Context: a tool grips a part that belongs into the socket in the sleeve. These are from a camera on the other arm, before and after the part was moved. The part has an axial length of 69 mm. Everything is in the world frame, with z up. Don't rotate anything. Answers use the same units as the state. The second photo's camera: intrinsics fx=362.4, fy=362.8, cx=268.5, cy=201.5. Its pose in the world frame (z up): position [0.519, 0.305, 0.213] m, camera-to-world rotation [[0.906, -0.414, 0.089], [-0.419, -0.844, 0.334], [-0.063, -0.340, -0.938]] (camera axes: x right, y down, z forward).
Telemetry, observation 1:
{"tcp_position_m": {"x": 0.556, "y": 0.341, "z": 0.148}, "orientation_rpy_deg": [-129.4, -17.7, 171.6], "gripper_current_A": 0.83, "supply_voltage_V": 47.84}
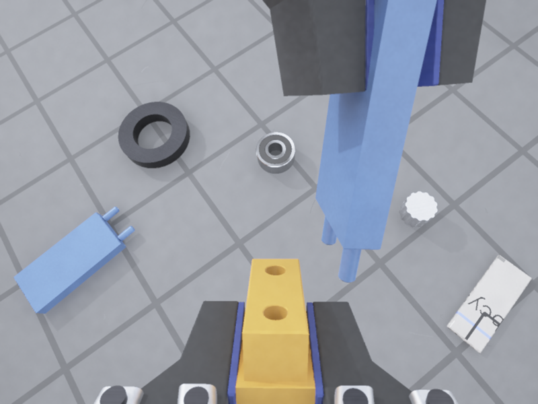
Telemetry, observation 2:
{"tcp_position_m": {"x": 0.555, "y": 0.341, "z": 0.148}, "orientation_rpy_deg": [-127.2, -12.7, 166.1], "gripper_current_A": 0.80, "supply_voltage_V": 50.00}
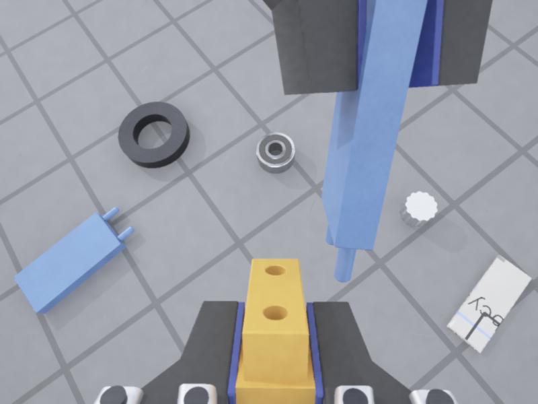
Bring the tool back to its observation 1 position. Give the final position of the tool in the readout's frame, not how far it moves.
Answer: {"x": 0.556, "y": 0.341, "z": 0.148}

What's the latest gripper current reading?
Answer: 0.80 A

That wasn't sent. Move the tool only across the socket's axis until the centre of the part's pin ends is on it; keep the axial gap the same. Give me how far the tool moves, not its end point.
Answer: {"x": -0.017, "y": 0.000, "z": 0.010}
